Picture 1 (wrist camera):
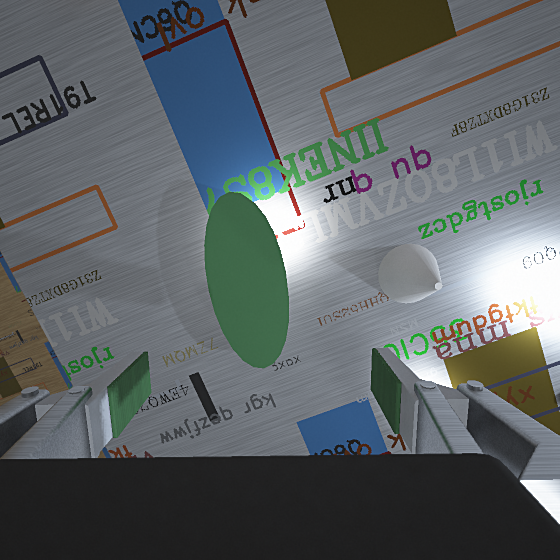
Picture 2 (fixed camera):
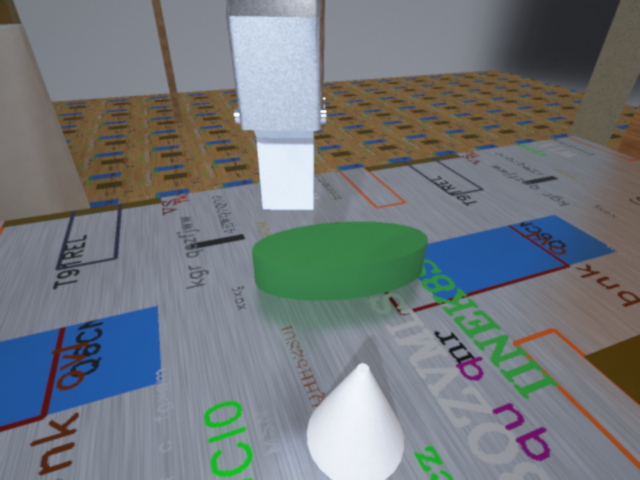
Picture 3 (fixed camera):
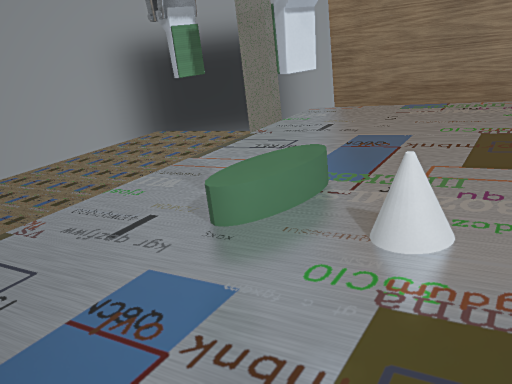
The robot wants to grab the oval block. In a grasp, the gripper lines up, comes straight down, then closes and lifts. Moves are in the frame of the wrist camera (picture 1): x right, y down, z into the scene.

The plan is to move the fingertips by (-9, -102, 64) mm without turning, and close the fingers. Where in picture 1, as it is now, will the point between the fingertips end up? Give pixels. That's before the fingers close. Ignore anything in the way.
(252, 182)

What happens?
A finger catches its edge, and pushes it aside.

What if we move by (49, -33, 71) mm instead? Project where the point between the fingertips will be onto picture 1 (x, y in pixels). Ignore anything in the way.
(340, 291)

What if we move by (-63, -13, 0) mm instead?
(119, 340)

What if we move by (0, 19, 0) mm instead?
(260, 414)

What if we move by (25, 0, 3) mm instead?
(316, 368)
